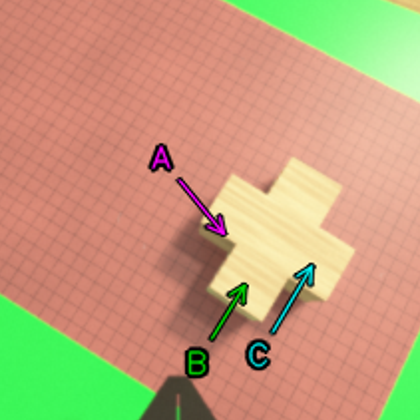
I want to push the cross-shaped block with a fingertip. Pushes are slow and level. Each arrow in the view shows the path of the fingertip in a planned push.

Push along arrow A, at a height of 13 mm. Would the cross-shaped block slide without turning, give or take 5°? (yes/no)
no
